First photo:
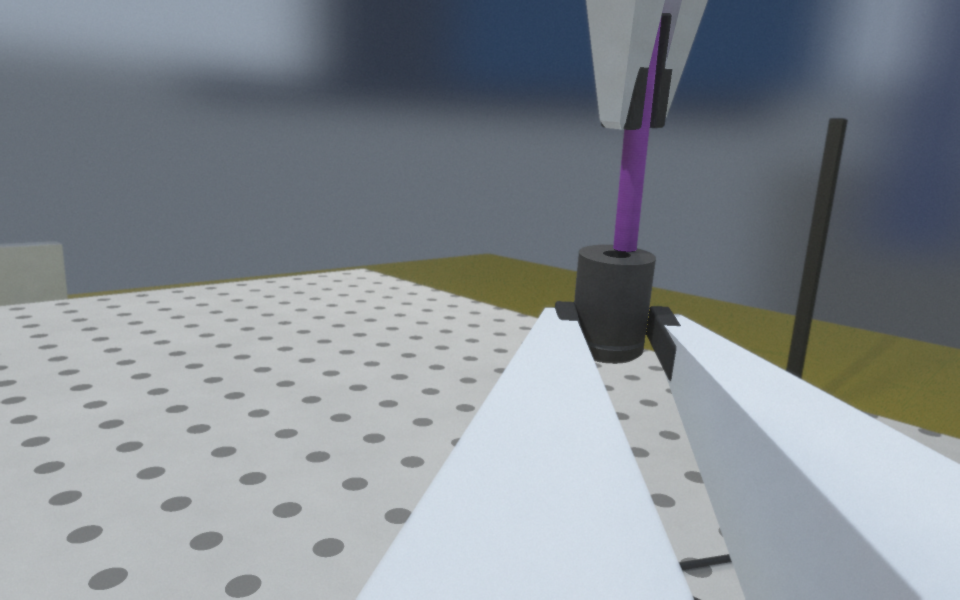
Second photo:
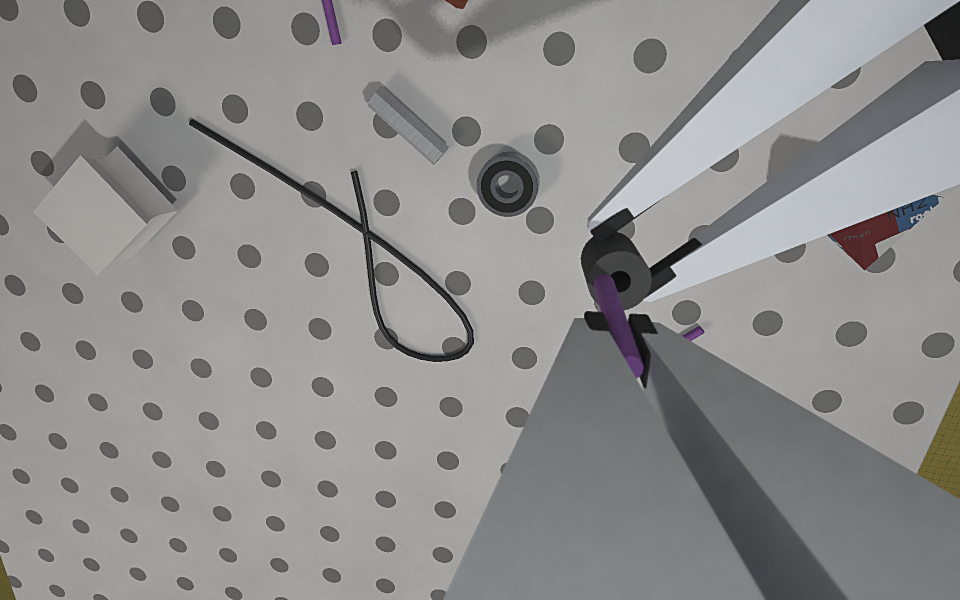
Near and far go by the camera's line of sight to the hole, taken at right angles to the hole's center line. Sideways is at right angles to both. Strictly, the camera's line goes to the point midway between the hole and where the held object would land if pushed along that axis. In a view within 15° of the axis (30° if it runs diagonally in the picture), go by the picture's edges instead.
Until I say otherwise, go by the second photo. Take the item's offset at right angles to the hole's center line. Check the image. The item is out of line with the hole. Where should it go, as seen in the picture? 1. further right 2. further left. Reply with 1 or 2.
1

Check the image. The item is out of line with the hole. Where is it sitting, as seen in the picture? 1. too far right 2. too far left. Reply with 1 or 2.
2

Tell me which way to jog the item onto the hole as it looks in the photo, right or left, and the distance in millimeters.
Right, 4.0 millimeters
